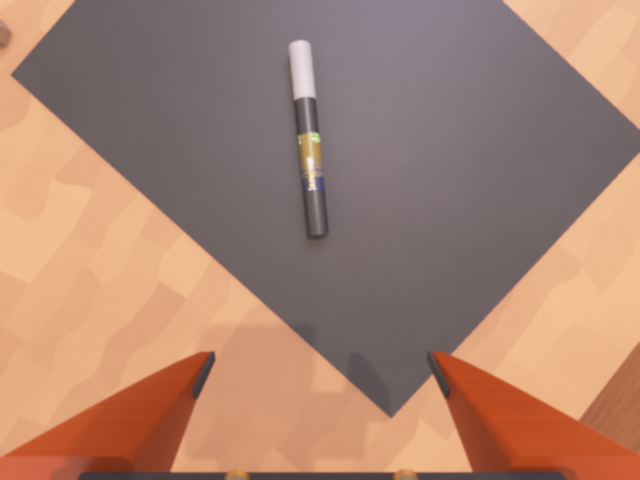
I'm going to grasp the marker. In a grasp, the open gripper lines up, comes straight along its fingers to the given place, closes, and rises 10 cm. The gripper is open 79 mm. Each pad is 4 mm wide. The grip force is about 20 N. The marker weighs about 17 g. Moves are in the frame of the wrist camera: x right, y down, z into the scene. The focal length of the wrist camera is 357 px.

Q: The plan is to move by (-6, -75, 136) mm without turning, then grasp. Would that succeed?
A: Yes.
